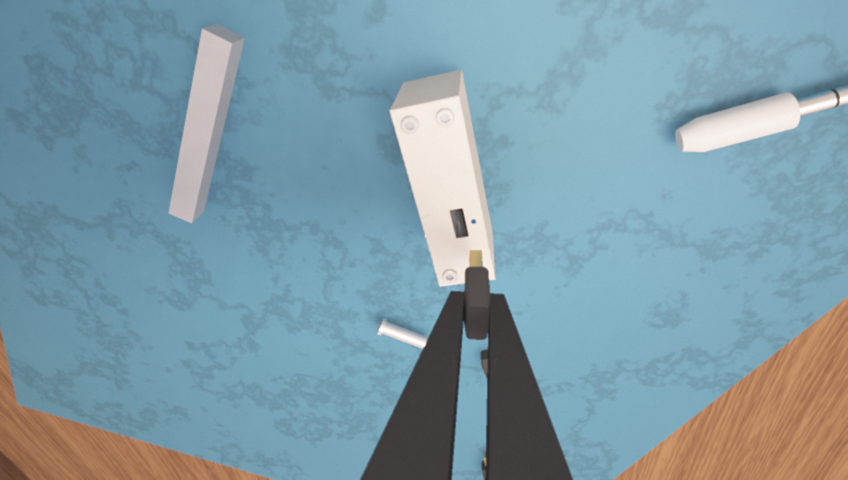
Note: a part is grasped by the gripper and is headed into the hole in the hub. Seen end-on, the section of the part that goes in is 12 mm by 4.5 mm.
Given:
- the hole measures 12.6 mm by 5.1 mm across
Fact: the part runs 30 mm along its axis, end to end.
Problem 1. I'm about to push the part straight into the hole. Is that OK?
No. Swing the part's back end 3.2° toward the camera, pivoting on its tip. Roll it 12.0° counterclockwise, as seen from its back end. Move the part 6.2 mm left and 10.7 mm toward the camera. Then guide it straight in.
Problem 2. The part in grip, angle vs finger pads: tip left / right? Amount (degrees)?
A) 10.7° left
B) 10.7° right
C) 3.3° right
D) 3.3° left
D
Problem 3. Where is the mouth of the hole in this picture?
(459, 223)
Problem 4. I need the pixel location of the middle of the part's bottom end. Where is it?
(475, 262)
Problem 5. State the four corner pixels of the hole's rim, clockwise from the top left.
(449, 210), (462, 207), (469, 236), (455, 238)
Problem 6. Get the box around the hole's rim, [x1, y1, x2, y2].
[449, 207, 469, 238]
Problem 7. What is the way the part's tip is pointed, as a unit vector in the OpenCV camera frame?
[0.07, -0.60, 0.80]
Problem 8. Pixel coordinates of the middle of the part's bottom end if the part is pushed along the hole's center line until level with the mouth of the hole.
(475, 247)
